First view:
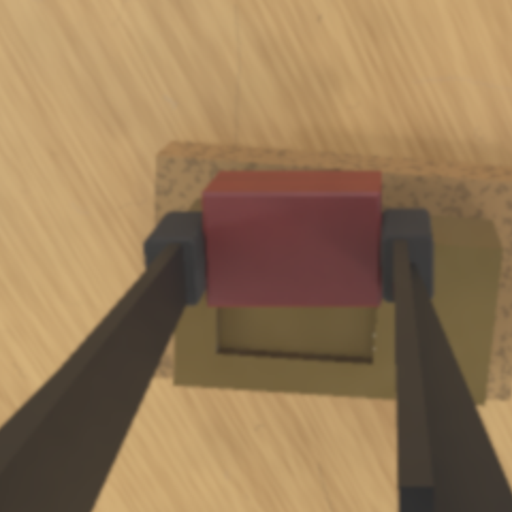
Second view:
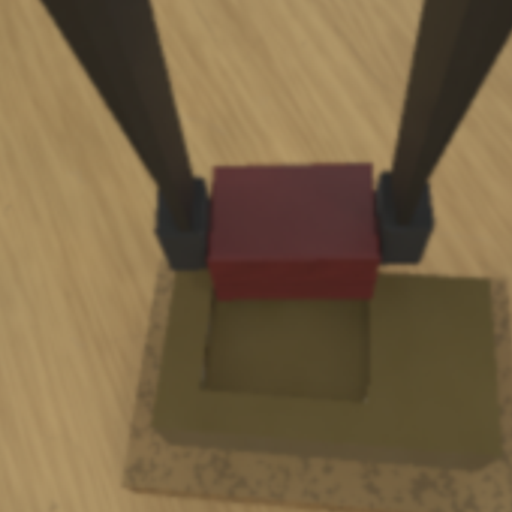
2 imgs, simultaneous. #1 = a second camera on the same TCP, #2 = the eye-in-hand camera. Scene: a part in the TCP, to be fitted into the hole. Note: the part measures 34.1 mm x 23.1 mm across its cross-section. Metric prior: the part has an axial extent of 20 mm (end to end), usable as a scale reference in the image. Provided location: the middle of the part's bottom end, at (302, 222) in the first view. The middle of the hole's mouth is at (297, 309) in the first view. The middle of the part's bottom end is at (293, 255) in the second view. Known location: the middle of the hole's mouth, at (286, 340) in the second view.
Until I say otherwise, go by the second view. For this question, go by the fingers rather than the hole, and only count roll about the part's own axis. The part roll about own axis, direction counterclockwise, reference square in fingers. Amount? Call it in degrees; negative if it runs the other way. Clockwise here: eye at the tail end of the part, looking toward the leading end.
-1

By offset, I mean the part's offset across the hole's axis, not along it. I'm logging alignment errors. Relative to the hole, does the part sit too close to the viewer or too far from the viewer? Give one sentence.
It sits too far from the viewer.

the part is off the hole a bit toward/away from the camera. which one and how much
away, 20.2 mm

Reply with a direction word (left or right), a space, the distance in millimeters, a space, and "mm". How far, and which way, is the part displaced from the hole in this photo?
right 2.6 mm

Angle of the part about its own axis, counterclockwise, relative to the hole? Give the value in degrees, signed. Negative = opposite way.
4

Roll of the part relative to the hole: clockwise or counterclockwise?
Counterclockwise

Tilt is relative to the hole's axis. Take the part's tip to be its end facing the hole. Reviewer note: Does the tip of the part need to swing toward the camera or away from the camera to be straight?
The tip needs to swing 2° away from the camera.

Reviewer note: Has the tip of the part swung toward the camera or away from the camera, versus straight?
The tip has swung 2° toward the camera.

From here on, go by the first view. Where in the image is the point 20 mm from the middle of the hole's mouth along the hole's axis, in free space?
(286, 350)

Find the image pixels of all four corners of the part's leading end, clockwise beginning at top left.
(224, 173), (378, 173), (378, 271), (228, 271)

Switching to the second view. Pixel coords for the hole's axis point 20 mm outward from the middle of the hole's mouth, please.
(284, 306)

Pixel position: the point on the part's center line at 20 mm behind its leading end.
(292, 208)

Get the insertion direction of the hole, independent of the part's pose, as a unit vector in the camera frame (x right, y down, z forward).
[0.07, 0.46, 0.89]

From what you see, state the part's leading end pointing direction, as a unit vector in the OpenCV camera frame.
[0.07, 0.49, 0.87]

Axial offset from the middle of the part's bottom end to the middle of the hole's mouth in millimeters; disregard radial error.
0.7 mm

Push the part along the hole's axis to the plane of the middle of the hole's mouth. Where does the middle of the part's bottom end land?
(293, 256)

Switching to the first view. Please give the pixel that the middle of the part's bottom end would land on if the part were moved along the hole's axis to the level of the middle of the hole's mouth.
(302, 222)
